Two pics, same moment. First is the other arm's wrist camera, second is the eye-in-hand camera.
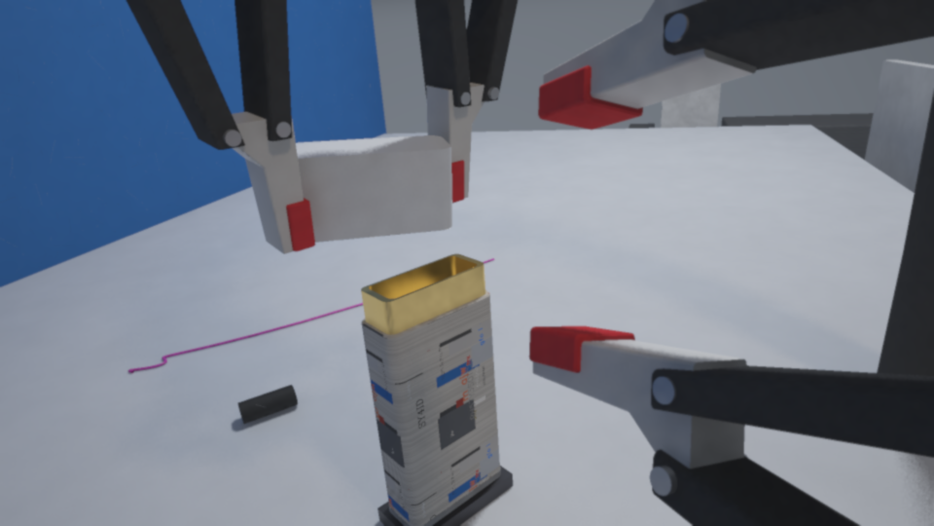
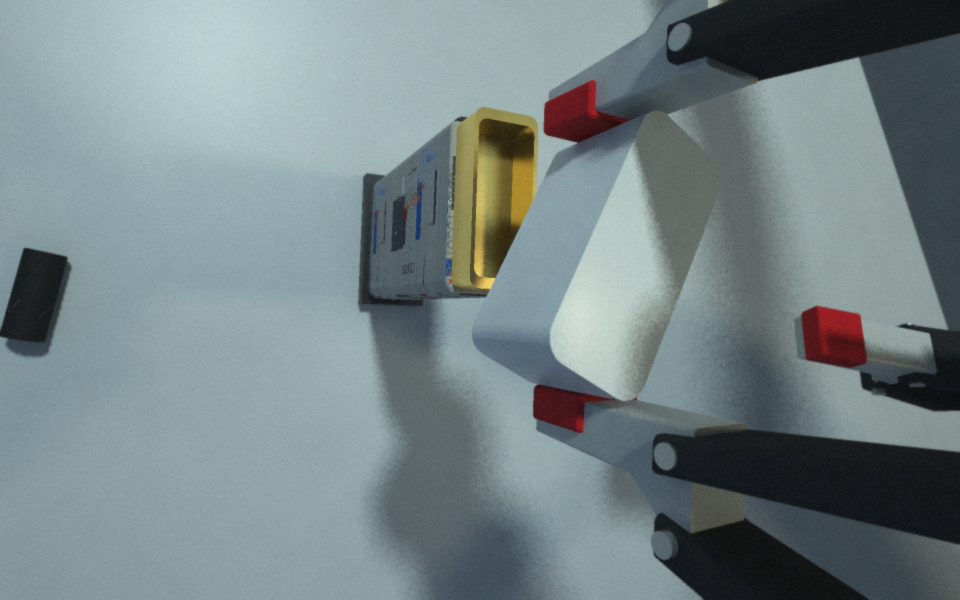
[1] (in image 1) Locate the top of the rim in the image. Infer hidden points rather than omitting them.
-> [424, 275]
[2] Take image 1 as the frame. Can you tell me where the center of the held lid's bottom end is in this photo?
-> [374, 225]
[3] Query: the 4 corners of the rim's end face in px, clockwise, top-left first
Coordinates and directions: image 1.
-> [357, 289], [456, 252], [487, 263], [386, 303]
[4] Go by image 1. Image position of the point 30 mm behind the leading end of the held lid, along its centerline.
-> [368, 146]
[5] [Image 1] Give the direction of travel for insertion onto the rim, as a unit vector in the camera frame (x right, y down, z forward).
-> [0.07, 0.93, 0.37]
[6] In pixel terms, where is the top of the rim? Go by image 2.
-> [505, 200]
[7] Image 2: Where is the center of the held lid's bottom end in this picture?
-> [553, 263]
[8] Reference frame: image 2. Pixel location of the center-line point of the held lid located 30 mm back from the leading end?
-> [643, 251]
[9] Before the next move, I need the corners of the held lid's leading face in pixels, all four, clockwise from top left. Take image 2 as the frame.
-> [561, 140], [628, 197], [545, 391], [463, 342]
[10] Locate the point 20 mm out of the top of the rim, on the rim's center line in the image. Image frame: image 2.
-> [540, 187]
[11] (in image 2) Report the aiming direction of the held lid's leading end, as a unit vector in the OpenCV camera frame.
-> [-0.47, 0.02, 0.88]
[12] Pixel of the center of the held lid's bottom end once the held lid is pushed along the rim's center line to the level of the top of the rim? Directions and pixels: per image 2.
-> [502, 270]
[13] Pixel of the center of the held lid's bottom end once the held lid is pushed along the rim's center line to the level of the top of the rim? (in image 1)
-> [383, 291]
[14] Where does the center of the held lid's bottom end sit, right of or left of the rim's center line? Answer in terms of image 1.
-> Left
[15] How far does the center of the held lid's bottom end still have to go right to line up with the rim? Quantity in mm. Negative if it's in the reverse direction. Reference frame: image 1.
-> 17
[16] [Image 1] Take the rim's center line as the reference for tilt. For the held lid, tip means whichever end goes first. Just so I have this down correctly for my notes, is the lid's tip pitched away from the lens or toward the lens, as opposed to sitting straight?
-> Away
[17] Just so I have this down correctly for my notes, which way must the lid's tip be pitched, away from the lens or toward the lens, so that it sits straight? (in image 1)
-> Toward
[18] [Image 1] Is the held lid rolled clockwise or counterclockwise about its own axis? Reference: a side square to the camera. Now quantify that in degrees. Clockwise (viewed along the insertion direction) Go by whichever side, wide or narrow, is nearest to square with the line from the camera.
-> Counterclockwise, 4°
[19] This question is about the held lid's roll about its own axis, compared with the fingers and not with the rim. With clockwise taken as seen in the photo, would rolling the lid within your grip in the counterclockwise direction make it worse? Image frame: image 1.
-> No
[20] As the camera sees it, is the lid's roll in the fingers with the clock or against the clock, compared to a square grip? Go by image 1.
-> with the clock
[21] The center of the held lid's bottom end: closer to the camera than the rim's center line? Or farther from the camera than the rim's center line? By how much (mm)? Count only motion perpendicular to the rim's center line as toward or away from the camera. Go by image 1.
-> Closer, 11 mm
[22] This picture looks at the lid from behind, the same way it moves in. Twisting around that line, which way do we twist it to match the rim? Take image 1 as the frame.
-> Counterclockwise.
